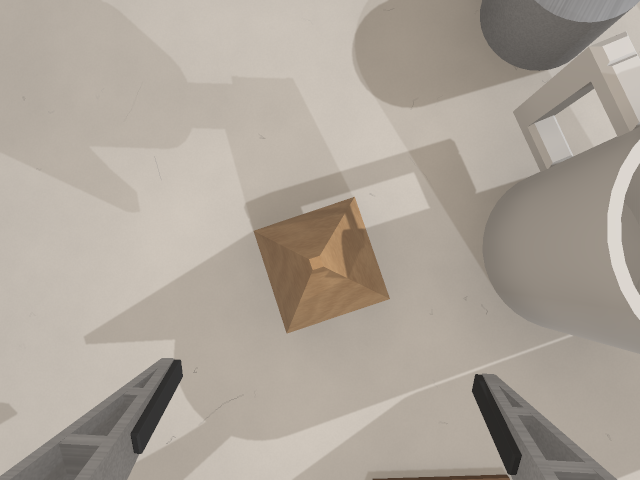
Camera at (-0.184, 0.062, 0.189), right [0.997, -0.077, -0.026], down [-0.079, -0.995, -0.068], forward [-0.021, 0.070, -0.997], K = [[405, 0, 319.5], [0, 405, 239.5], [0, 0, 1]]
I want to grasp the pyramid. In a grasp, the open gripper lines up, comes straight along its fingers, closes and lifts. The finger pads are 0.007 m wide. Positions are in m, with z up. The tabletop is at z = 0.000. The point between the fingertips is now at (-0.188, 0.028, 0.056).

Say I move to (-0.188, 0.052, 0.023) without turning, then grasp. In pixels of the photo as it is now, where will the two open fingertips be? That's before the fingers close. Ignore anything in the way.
(210, 288) and (439, 299)

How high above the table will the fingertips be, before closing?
0.023 m

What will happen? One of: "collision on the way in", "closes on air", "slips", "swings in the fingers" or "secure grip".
slips
